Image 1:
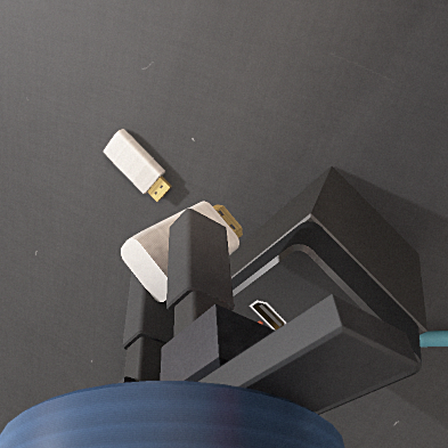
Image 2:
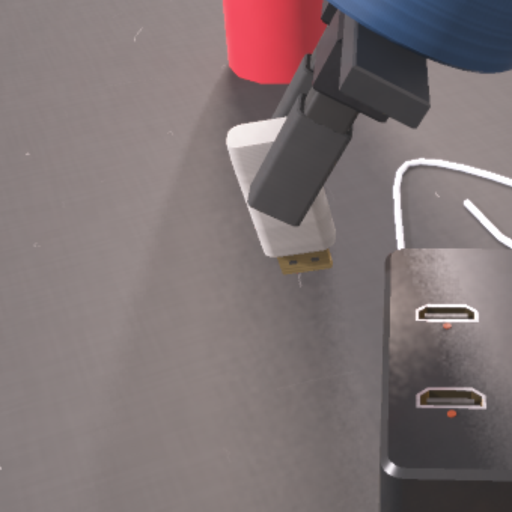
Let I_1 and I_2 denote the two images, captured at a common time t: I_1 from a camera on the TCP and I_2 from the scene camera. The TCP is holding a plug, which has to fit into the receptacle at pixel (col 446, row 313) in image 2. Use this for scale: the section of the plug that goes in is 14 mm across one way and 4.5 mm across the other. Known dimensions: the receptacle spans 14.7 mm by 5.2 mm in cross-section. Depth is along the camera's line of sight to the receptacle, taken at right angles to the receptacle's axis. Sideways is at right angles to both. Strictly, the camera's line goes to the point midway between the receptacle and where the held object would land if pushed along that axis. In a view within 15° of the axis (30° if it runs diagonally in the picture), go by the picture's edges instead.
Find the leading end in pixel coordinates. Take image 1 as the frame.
(229, 219)

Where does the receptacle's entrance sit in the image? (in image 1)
(270, 316)

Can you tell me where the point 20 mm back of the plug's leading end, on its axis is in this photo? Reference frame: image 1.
(197, 239)

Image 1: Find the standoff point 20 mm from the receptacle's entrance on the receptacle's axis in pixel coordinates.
(256, 349)

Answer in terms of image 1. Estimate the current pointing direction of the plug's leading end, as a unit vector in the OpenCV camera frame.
[0.58, -0.35, 0.73]

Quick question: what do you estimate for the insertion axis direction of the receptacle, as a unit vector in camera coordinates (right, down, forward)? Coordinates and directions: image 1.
[0.41, -0.43, 0.81]

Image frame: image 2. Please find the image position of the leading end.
(308, 266)

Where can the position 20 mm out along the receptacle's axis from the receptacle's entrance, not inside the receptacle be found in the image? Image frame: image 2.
(450, 251)

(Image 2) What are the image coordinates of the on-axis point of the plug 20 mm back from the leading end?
(290, 211)

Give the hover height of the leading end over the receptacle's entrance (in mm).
1.5

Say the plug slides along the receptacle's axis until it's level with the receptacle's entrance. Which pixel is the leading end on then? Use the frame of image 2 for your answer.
(308, 271)

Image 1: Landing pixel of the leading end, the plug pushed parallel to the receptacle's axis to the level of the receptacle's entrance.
(230, 218)

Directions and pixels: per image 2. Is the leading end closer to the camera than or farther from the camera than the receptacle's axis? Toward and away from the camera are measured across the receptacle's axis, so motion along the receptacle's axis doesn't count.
Farther

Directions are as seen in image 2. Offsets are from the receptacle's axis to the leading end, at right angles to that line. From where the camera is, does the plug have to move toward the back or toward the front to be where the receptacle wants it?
front

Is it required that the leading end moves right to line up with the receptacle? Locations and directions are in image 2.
Yes

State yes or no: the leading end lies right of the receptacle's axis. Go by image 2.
No

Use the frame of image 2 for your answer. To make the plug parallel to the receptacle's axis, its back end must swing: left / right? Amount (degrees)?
10 degrees right

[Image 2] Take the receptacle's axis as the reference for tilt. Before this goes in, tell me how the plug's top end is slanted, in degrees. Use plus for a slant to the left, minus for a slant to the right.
+10°

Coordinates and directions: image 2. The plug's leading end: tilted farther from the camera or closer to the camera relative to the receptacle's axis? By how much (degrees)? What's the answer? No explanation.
6 degrees farther

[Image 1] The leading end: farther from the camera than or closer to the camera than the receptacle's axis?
Closer

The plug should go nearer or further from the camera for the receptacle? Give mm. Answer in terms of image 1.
Further, 28.6 mm.
